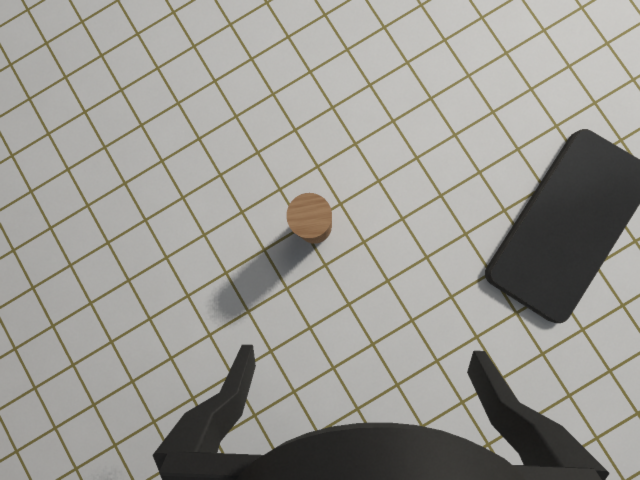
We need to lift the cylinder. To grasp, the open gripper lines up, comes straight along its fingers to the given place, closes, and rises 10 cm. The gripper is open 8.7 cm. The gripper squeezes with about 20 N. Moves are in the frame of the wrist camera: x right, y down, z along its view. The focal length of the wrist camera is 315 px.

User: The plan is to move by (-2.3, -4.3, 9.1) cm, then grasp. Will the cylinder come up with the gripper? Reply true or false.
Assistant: false

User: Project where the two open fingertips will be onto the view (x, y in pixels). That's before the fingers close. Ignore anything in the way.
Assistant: (248, 246) and (373, 248)

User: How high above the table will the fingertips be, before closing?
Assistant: 4.6 cm
